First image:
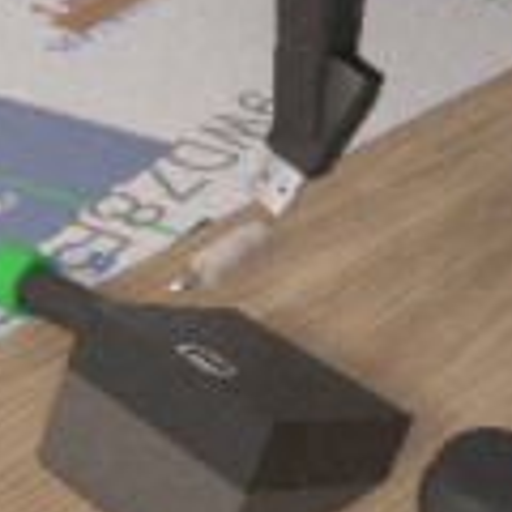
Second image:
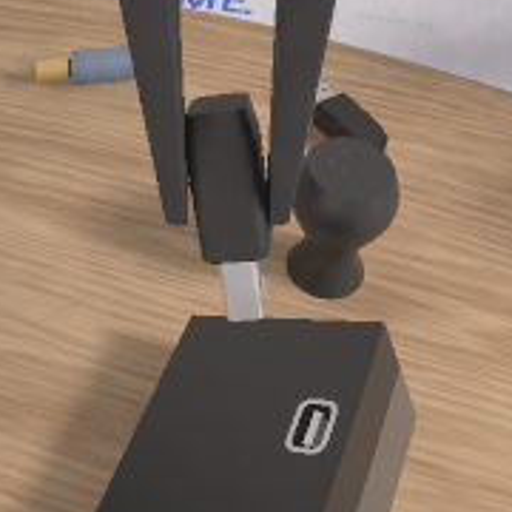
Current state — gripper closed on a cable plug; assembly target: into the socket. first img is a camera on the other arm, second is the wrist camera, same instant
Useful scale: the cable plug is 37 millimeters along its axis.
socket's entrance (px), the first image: [205, 360]
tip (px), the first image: [268, 200]
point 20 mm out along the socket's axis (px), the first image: [236, 275]
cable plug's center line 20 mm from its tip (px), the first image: [315, 127]
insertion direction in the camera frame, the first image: [-0.32, 0.89, 0.33]
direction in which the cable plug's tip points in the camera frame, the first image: [-0.45, 0.67, 0.59]
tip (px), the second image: [247, 306]
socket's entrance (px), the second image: [311, 425]
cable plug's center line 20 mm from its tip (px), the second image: [232, 200]
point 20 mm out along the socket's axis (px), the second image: [282, 368]
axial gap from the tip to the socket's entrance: 38 mm
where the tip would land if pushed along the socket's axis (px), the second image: [309, 424]
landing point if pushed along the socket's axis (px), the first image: [209, 360]

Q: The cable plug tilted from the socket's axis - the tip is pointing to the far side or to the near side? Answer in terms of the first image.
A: far side

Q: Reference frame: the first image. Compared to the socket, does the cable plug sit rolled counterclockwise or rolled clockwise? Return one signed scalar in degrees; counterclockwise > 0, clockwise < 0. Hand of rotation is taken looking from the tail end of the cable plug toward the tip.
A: +20

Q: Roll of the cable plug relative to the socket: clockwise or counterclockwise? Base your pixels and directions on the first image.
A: counterclockwise

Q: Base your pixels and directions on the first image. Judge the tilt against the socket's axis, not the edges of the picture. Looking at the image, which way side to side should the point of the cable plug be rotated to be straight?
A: Right

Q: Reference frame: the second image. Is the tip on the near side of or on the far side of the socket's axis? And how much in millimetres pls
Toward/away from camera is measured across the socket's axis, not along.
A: 1 mm to the far side
